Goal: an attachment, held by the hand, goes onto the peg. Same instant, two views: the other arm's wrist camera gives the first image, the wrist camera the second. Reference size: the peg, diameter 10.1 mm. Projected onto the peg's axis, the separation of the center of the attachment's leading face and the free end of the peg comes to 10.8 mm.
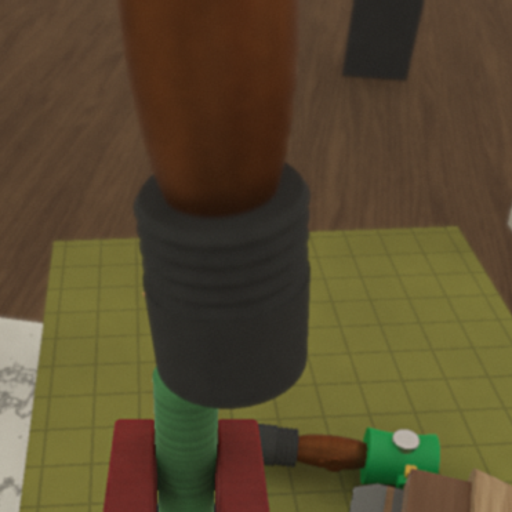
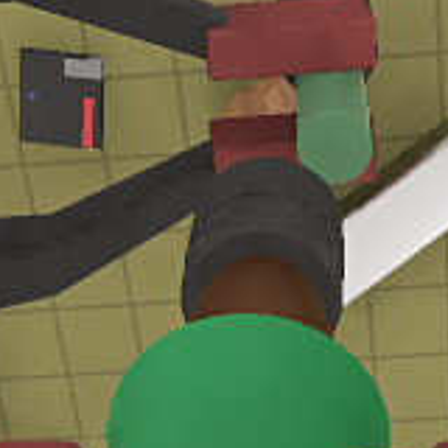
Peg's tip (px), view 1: [186, 375]
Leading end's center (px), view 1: [231, 357]
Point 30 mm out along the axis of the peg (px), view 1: [186, 184]
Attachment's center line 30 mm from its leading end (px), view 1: [216, 126]
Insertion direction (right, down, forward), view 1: [0.00, 0.72, 0.69]
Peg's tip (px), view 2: [335, 149]
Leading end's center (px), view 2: [268, 227]
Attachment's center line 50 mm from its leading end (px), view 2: [250, 416]
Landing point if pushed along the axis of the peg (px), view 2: [268, 191]
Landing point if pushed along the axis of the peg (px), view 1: [227, 417]

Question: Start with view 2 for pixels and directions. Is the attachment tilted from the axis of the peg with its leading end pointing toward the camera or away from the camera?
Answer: Away

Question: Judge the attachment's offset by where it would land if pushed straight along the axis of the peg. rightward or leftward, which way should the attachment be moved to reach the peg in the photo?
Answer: rightward

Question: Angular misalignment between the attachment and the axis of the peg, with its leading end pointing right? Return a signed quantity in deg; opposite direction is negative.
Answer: 1.3

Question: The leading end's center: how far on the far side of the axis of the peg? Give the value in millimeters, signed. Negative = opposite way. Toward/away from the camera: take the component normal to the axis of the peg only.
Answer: 5.8

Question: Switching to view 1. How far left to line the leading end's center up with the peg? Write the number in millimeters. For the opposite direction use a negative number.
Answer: 6.2
